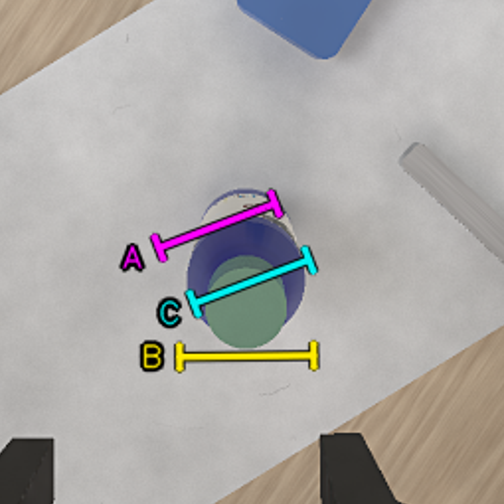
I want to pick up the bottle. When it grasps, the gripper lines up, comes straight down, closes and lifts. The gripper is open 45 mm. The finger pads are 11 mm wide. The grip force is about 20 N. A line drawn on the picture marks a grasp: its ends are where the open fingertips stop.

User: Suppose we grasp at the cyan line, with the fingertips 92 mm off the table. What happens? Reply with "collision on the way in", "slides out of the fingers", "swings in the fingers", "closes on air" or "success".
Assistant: success
